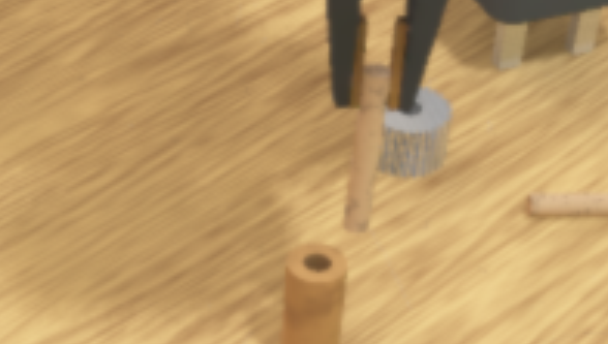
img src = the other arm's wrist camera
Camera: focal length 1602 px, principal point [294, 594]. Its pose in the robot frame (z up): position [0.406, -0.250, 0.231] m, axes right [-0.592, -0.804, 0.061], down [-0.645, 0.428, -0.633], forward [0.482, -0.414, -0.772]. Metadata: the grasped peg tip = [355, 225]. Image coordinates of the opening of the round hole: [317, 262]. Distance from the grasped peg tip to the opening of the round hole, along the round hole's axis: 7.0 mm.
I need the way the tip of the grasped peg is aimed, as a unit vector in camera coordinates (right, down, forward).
[-0.09, 0.67, 0.73]

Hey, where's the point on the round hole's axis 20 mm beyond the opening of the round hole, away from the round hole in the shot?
[324, 179]

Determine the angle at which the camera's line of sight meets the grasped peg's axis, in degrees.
56

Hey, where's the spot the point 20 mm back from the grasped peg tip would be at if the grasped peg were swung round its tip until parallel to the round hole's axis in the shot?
[365, 140]

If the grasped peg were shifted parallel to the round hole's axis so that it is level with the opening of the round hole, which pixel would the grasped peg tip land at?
[352, 253]

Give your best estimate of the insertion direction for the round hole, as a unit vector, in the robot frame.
[0.00, 0.00, -1.00]

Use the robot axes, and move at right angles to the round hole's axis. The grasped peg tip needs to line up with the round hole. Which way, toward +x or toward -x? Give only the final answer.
+x

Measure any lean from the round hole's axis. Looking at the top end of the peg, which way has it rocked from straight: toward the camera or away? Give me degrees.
Away from the camera, 3°

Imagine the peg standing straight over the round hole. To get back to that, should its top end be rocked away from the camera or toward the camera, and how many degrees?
Toward the camera, 3 degrees.

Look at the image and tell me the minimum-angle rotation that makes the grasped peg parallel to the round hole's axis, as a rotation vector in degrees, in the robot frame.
[-3, -2, 0]

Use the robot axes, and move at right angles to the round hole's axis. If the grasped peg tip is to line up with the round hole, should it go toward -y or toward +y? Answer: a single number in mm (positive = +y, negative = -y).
8

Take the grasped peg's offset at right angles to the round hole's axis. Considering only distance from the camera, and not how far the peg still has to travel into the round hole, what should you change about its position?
Move it closer to the camera

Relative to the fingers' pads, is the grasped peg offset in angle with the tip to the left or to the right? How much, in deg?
0 deg

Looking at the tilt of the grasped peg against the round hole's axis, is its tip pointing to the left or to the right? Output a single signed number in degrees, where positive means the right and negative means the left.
-1
